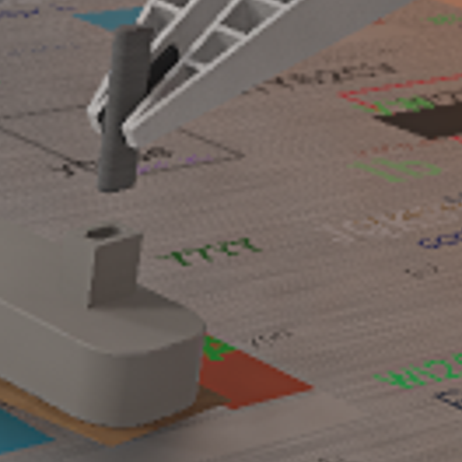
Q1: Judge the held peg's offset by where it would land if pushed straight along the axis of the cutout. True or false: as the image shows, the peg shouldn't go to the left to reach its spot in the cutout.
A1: False
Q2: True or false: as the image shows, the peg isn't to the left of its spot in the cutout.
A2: True
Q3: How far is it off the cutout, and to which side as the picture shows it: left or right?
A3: 1.3 mm to the right
